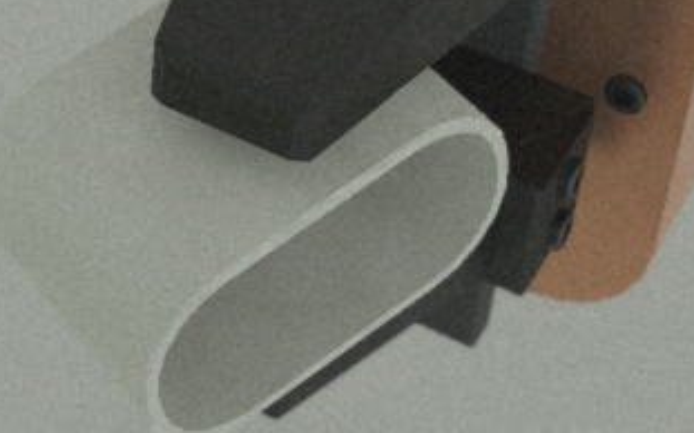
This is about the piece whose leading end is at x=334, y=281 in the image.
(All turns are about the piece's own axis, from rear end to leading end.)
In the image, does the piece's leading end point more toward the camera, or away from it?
toward
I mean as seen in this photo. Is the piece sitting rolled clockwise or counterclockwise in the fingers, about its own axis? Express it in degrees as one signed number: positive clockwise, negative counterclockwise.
-14
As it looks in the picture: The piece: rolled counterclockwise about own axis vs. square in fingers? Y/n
yes
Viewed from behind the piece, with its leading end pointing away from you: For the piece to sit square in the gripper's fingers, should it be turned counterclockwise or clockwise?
counterclockwise
